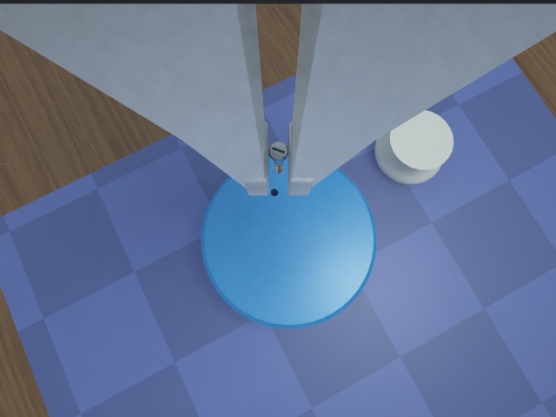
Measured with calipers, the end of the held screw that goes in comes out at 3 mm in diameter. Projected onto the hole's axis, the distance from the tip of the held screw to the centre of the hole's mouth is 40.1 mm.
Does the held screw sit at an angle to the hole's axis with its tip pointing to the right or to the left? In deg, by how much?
0 degrees
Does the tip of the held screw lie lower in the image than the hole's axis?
yes
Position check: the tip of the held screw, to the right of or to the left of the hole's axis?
right
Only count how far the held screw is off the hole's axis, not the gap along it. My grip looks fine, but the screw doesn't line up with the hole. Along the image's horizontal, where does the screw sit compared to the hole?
To the right of it.
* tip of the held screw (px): [278, 169]
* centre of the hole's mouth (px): [274, 192]
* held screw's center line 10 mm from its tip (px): [278, 159]
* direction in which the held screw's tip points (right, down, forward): [0.01, 0.20, 0.98]
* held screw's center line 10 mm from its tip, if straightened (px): [278, 160]
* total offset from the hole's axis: 2.4 mm
